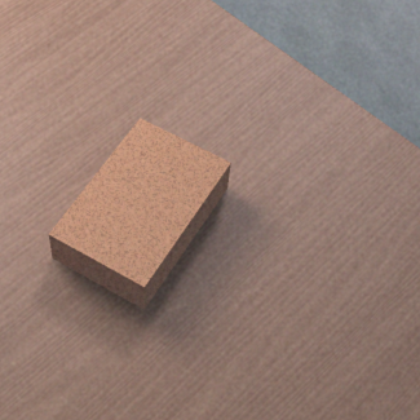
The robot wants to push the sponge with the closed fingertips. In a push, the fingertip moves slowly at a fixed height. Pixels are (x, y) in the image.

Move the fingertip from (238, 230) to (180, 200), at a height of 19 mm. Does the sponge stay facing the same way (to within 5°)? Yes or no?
No
